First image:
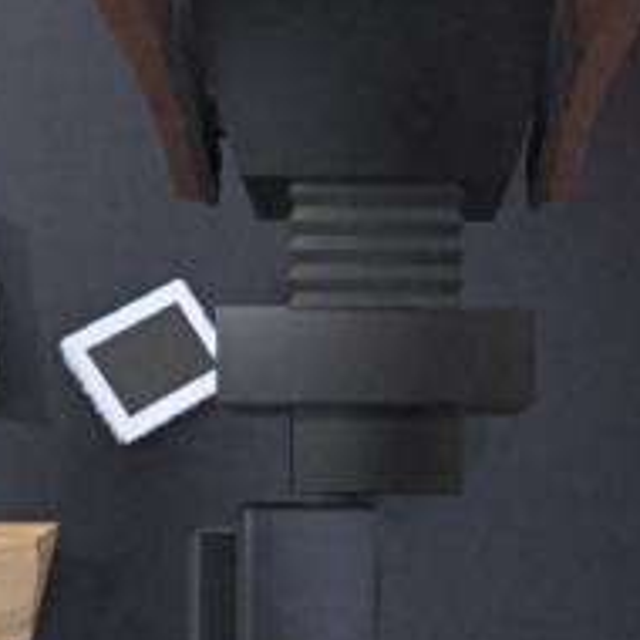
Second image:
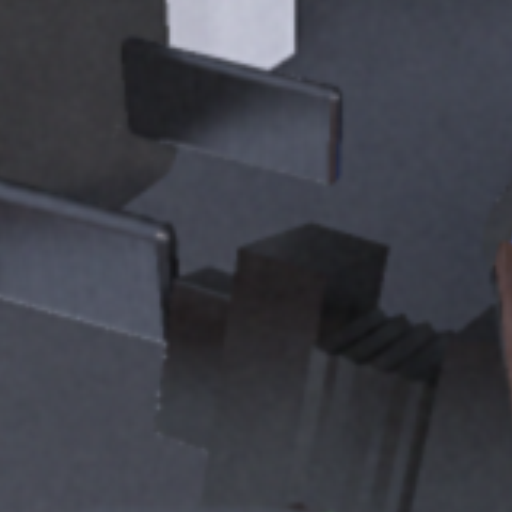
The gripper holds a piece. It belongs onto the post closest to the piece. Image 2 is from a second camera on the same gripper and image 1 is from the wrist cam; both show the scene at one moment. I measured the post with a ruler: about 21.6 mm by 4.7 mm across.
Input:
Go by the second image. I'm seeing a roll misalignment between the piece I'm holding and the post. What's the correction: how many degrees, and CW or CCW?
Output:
17° CCW
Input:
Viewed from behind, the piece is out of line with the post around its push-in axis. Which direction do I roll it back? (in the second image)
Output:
Counterclockwise
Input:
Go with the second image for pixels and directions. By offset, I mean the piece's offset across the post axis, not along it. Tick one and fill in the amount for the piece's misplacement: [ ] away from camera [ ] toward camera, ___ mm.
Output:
Away from camera, 5.6 mm
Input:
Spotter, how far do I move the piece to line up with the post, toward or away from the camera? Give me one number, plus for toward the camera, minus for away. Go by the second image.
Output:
+5.6 mm
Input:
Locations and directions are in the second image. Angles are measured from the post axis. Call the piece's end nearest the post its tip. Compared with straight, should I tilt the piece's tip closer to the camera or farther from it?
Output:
Closer to the camera.
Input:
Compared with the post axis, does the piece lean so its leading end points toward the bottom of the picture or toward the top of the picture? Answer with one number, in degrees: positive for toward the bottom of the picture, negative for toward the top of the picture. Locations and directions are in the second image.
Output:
-3
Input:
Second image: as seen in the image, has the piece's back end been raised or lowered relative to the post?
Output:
it's been lowered.
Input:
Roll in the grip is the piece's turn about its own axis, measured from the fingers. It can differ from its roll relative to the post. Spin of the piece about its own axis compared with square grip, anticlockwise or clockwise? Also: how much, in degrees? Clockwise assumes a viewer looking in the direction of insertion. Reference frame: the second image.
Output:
0°
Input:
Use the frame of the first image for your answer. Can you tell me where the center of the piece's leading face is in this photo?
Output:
[377, 494]
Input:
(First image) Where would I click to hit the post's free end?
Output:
[308, 503]
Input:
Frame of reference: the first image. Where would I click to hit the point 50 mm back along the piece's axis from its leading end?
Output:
[376, 166]
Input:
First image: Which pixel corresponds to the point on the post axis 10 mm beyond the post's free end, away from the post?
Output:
[307, 436]
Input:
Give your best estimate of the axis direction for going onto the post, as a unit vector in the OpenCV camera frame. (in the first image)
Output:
[0.02, 0.99, -0.11]
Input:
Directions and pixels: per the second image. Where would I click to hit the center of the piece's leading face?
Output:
[180, 349]
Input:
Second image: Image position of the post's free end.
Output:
[175, 287]
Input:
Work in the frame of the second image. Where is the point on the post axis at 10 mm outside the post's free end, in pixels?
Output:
[237, 303]
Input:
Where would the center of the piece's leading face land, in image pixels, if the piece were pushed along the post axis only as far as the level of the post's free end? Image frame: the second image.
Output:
[173, 347]
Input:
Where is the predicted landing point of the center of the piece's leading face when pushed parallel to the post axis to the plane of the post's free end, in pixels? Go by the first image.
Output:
[378, 502]
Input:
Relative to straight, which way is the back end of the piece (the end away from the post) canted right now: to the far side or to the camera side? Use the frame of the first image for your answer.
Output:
Camera side
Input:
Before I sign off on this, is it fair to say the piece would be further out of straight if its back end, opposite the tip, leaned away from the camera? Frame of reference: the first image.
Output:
No
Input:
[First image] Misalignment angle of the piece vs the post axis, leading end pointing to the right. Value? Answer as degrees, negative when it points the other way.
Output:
-1
